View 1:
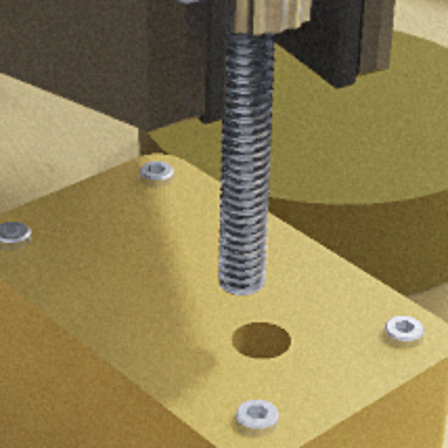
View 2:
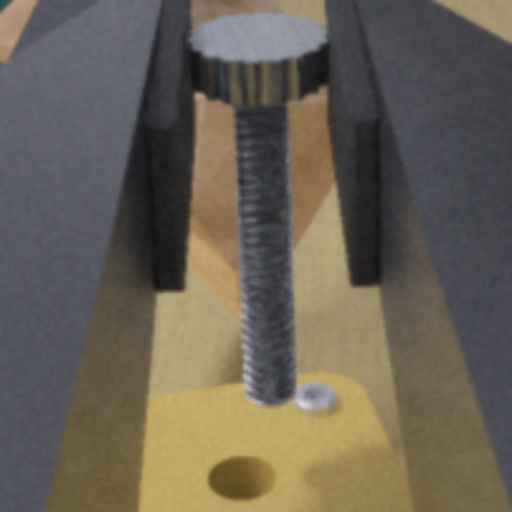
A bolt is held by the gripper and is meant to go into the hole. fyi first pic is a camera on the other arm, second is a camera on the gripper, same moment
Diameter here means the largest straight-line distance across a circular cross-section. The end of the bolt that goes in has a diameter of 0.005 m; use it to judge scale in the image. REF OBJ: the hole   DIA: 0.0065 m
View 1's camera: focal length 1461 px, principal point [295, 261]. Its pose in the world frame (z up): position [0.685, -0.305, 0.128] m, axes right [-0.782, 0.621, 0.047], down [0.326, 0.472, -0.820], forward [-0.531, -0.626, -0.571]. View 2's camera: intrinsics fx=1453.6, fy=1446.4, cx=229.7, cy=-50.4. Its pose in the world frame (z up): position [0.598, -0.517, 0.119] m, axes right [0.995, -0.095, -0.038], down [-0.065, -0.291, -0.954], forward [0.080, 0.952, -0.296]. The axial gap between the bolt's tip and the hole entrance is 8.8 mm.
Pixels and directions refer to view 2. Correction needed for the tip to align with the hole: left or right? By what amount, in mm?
3.0 mm left
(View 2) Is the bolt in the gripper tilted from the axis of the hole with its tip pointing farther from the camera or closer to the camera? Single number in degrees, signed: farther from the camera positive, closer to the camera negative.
0
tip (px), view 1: [241, 283]
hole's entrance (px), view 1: [261, 340]
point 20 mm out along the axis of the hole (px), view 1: [267, 182]
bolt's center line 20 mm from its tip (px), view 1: [247, 113]
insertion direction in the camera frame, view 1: [-0.05, 0.82, 0.57]
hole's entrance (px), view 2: [242, 477]
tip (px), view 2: [270, 393]
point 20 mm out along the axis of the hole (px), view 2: [234, 289]
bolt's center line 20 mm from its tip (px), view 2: [263, 197]
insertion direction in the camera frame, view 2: [0.04, 0.95, 0.30]
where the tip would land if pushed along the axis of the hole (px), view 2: [273, 474]
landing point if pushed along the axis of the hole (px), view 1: [239, 350]
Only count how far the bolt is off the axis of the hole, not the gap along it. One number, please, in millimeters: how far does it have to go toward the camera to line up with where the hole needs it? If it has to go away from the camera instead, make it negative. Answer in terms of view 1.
-1.9 mm
